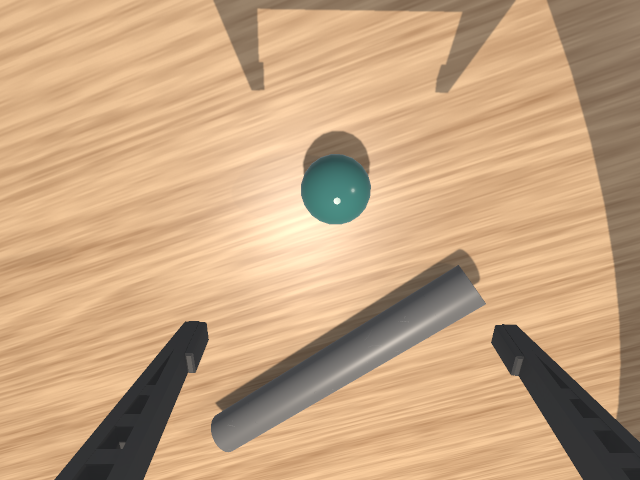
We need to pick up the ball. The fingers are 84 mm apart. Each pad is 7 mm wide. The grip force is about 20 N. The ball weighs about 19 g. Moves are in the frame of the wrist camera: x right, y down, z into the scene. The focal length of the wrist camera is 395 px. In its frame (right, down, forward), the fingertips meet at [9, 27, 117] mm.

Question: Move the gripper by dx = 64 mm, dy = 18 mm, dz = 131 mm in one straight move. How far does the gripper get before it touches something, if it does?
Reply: All the way
